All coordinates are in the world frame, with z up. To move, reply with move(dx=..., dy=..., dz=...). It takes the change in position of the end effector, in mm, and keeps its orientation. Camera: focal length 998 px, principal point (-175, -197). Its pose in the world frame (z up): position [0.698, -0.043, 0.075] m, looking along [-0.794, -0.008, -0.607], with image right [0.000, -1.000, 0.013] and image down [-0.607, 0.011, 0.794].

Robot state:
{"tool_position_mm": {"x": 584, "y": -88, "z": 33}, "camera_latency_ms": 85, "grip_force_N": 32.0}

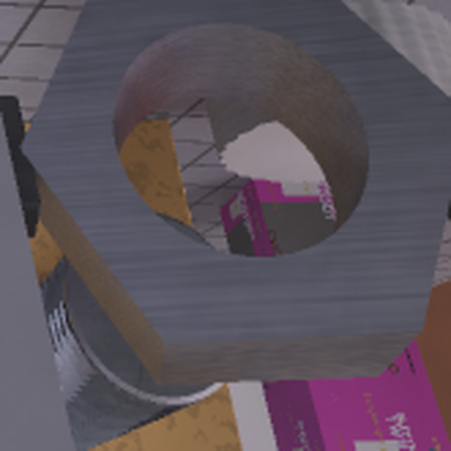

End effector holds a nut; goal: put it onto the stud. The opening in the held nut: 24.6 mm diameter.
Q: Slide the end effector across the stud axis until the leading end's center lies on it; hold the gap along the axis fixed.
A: move(dx=0, dy=4, dz=7)

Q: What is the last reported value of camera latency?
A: 85 ms
